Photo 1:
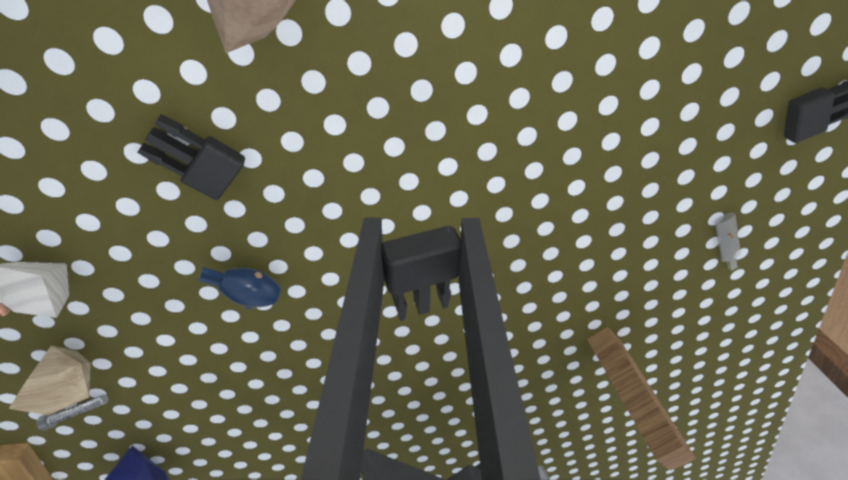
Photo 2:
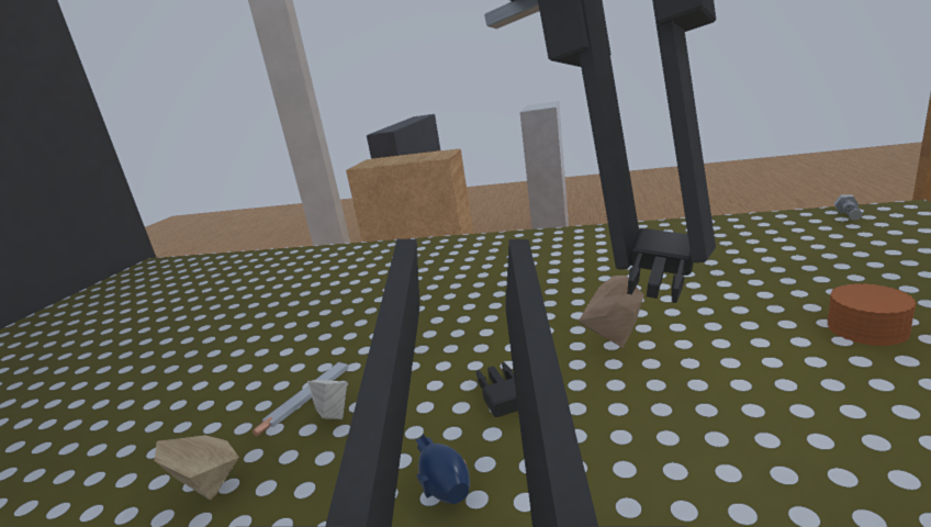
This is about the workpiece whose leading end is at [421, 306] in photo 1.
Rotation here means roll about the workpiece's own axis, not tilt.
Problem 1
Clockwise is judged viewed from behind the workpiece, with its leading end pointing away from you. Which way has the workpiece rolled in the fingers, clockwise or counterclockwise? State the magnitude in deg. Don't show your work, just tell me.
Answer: counterclockwise, 19 degrees
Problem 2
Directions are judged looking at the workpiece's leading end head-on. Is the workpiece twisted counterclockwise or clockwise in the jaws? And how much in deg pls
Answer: clockwise, 19 degrees
